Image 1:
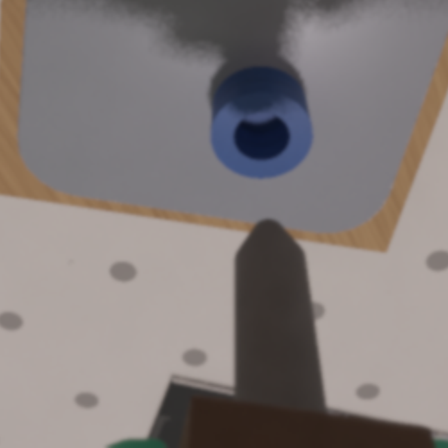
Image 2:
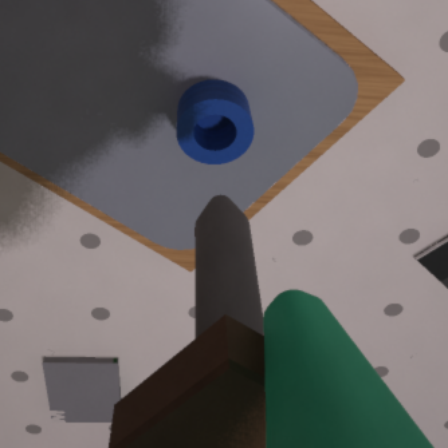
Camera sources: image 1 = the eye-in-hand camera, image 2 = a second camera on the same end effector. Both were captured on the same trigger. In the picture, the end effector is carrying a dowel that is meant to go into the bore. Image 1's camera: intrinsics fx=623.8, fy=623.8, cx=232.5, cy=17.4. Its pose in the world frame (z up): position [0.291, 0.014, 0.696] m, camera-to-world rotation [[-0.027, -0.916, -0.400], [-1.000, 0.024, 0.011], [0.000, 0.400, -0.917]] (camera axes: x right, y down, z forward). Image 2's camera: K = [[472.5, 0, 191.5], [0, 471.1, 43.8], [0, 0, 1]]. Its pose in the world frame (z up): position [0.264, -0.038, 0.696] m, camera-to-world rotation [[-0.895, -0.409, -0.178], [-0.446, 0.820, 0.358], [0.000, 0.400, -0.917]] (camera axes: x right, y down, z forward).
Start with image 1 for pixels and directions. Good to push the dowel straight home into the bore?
Yes. It's lined up and straight, so slide it straight in.
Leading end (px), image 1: [268, 230]
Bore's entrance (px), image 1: [261, 137]
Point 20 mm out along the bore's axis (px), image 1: [268, 224]
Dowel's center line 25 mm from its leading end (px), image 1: [281, 422]
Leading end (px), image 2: [220, 203]
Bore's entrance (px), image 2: [215, 133]
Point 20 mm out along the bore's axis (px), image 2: [220, 199]
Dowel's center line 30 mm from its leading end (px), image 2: [234, 392]
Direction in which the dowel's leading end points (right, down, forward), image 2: [0.00, -0.40, 0.92]
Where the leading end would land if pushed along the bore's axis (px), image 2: [215, 133]
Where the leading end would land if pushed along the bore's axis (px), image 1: [261, 137]
